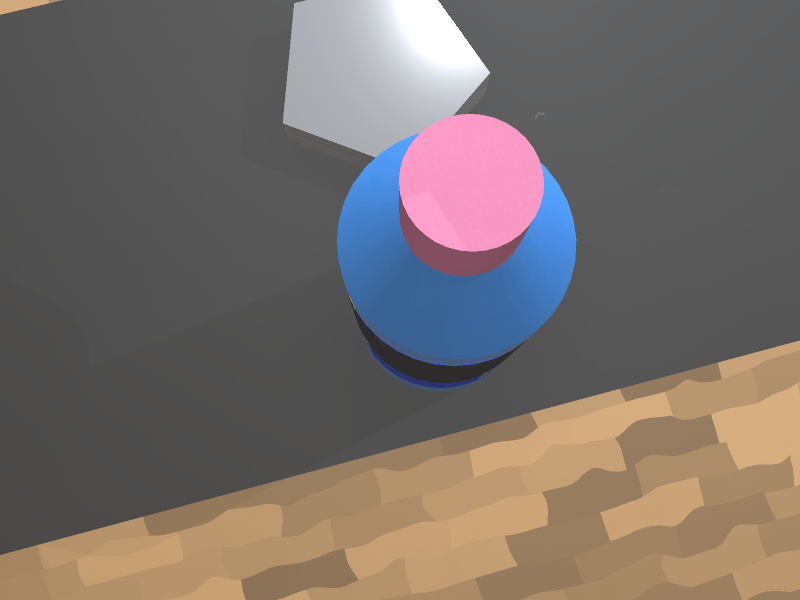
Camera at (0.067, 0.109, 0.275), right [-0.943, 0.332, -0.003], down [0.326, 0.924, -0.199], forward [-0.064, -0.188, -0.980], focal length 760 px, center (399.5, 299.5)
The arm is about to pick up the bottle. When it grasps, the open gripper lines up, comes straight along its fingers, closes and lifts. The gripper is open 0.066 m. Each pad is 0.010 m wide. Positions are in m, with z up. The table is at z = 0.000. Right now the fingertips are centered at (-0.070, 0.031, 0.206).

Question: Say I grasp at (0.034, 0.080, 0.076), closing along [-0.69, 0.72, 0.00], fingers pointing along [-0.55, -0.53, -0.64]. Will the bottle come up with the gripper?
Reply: No.
